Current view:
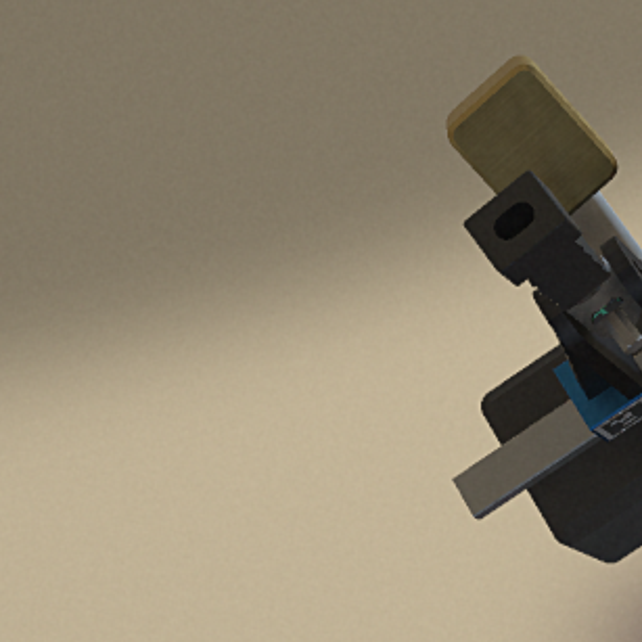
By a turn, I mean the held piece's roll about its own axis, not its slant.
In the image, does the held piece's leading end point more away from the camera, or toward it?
Toward
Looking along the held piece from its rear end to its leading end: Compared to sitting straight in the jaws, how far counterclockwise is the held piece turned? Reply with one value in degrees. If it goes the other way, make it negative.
-5
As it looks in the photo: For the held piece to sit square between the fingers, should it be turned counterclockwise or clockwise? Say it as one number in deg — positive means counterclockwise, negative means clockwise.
-5
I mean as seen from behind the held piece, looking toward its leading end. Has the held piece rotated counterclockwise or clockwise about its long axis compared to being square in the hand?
Clockwise
